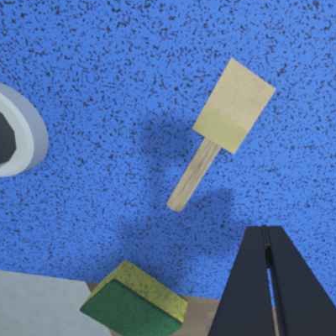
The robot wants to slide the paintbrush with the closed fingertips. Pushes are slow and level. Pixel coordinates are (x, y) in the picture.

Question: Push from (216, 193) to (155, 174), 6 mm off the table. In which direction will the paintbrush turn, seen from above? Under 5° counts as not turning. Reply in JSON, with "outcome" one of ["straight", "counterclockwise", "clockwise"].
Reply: {"outcome": "clockwise"}
